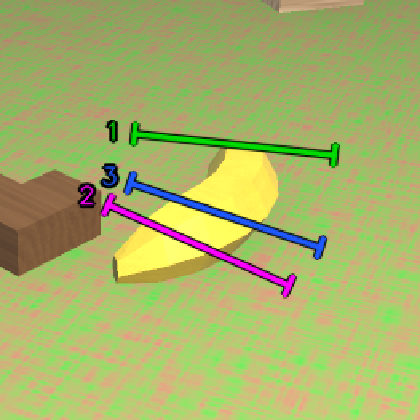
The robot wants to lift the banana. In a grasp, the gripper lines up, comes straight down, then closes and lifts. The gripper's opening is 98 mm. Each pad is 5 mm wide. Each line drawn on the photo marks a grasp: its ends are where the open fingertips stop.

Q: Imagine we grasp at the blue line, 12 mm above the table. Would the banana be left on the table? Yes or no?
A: No
